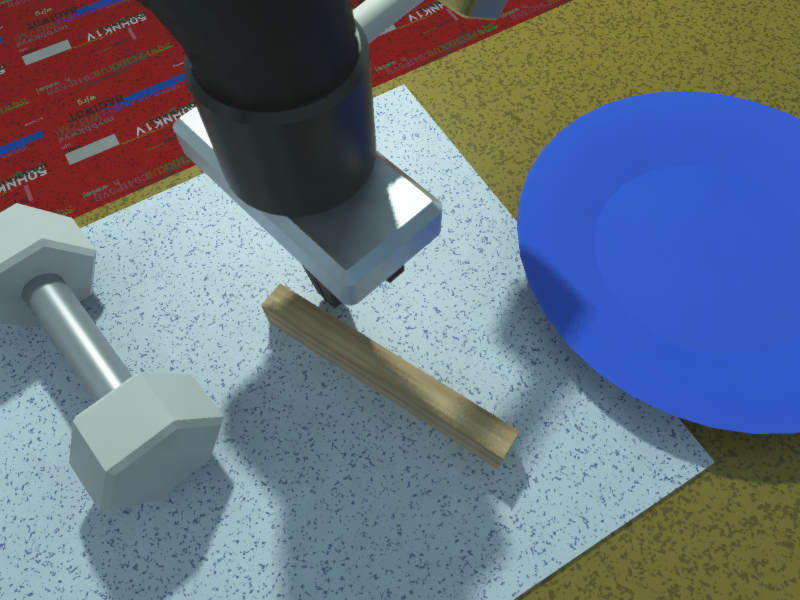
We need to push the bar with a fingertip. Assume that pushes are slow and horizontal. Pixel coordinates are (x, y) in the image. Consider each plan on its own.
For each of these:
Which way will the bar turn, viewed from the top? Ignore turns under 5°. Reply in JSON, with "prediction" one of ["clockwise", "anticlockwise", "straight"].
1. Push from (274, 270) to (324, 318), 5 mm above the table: {"prediction": "straight"}
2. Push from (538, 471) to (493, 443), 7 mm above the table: {"prediction": "straight"}
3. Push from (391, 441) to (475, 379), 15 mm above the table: {"prediction": "anticlockwise"}
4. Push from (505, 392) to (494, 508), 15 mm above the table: {"prediction": "clockwise"}
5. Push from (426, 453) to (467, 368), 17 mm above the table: {"prediction": "anticlockwise"}
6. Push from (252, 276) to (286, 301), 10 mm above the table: {"prediction": "straight"}
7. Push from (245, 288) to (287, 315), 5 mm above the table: {"prediction": "straight"}
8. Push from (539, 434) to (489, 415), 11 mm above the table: {"prediction": "straight"}
